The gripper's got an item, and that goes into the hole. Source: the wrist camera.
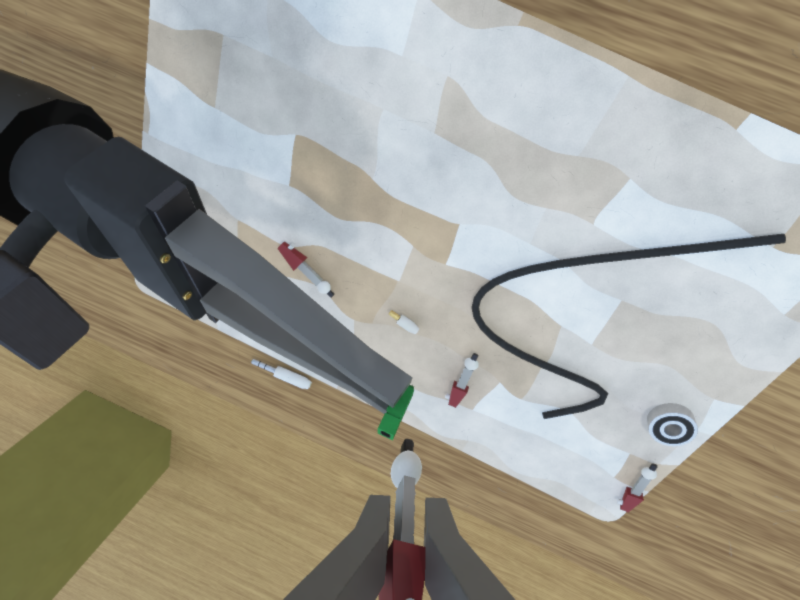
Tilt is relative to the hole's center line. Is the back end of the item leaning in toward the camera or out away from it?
toward
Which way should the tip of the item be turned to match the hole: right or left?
Right
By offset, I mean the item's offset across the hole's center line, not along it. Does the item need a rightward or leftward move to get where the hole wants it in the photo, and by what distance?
Leftward, 9.2 mm
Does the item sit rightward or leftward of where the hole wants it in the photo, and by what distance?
Rightward, 9.2 mm
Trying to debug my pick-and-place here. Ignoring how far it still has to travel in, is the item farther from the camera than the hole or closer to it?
Closer
